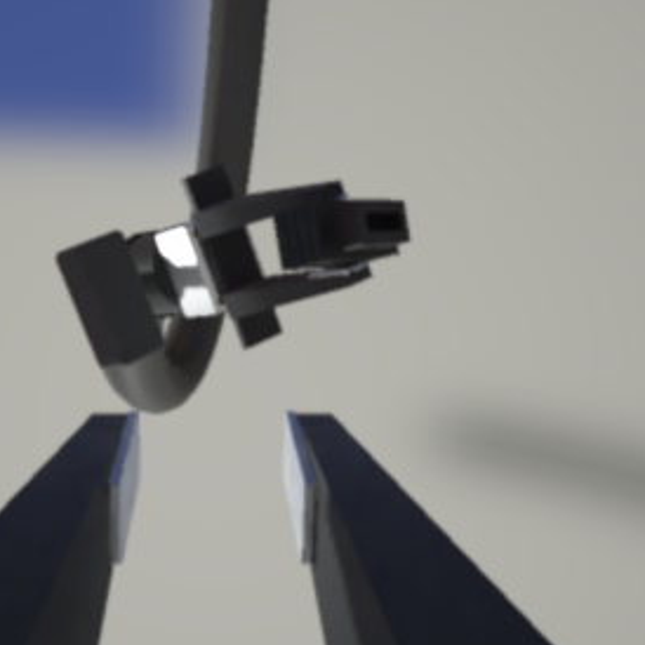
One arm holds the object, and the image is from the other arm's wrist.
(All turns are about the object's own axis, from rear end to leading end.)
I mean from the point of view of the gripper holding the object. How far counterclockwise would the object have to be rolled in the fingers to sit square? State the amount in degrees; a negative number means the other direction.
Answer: -15

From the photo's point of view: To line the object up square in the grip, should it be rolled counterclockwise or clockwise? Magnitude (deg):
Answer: 15 degrees counterclockwise
